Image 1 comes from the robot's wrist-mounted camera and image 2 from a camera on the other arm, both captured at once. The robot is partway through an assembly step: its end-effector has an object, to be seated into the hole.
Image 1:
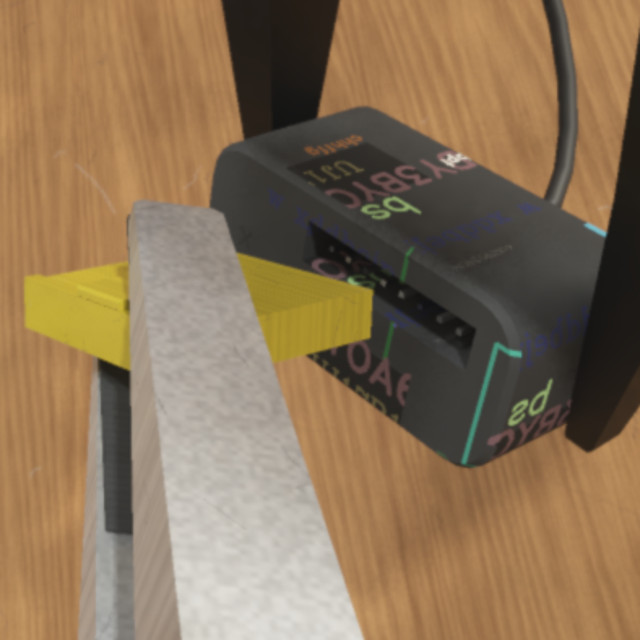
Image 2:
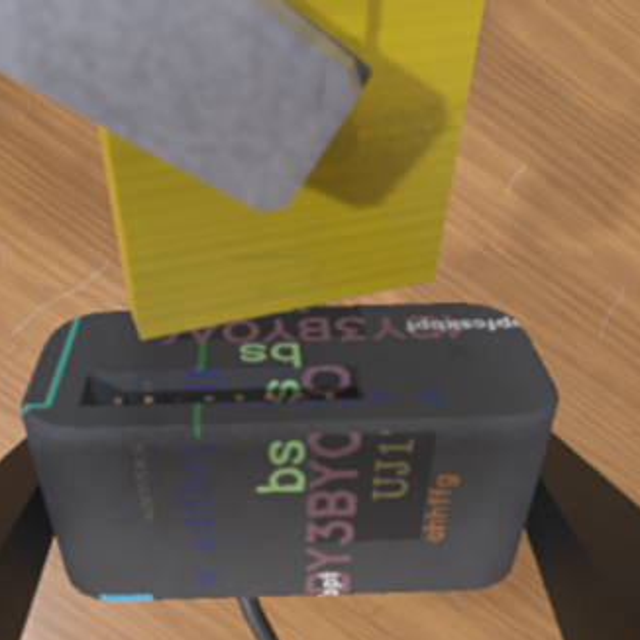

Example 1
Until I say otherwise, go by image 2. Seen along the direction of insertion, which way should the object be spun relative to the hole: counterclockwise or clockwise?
It should be spun clockwise.
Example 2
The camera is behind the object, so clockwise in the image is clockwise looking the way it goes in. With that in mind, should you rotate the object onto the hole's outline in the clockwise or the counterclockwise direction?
Rotate it in the clockwise direction.
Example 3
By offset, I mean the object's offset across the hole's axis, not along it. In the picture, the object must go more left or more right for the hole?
More left
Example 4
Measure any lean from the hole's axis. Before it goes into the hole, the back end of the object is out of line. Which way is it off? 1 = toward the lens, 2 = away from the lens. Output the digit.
1
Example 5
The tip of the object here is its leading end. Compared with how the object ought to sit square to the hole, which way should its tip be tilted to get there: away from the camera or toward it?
Toward it
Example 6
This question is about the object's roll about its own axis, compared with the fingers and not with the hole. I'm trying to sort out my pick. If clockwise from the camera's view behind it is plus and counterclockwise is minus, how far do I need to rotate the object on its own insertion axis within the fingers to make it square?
31°
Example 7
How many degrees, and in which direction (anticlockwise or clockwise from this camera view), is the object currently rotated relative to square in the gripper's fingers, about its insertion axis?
31°, anticlockwise
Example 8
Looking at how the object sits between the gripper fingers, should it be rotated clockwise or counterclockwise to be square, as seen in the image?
Clockwise
